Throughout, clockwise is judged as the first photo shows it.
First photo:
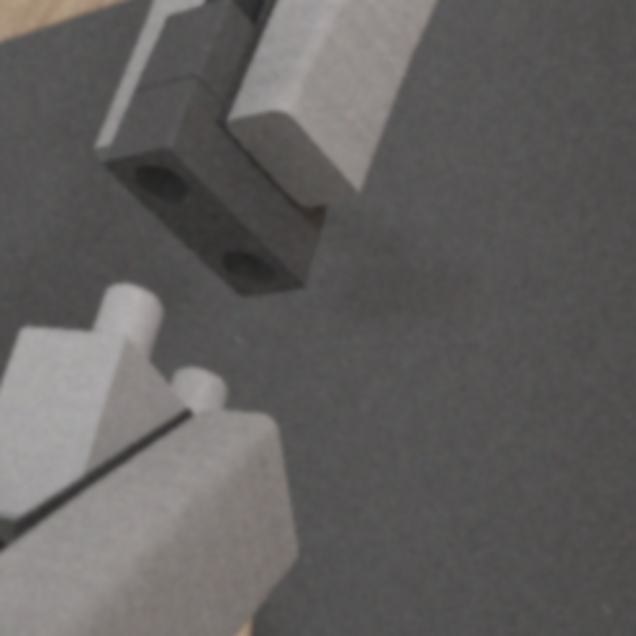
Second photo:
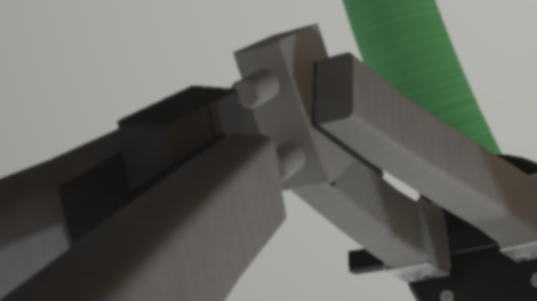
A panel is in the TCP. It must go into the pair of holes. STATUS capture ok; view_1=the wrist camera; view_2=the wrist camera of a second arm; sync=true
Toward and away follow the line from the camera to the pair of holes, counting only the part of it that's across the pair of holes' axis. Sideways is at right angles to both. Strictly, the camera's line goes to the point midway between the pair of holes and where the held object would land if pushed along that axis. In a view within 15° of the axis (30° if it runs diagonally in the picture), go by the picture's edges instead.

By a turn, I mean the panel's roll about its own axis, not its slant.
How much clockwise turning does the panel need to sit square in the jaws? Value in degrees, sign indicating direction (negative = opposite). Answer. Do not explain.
1

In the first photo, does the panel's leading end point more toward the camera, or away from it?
Away
